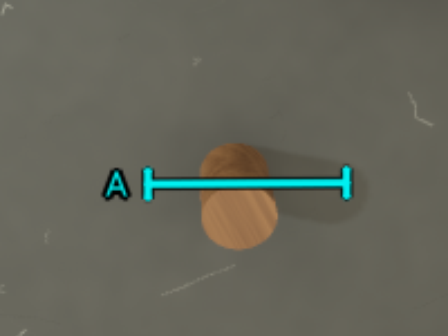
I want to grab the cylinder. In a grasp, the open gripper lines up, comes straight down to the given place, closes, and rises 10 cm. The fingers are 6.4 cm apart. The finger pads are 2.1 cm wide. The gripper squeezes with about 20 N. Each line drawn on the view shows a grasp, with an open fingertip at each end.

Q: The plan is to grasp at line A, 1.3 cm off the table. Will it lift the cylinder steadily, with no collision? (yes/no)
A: yes
